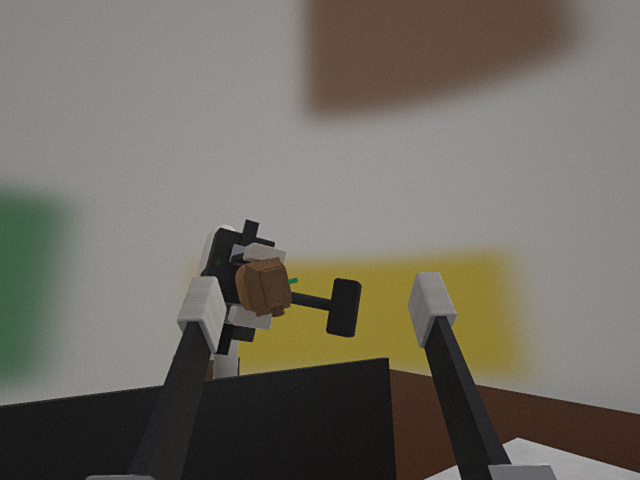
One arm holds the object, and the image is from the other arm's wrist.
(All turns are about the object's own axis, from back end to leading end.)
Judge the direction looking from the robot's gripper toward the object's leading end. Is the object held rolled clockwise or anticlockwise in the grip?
clockwise
